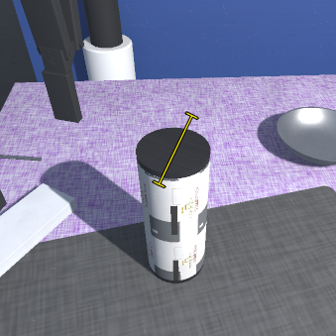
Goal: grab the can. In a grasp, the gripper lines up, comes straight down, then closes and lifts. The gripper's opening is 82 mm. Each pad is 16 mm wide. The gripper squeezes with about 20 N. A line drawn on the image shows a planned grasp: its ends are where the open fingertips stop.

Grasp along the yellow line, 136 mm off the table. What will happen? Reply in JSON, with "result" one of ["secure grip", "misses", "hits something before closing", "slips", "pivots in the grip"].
{"result": "misses"}
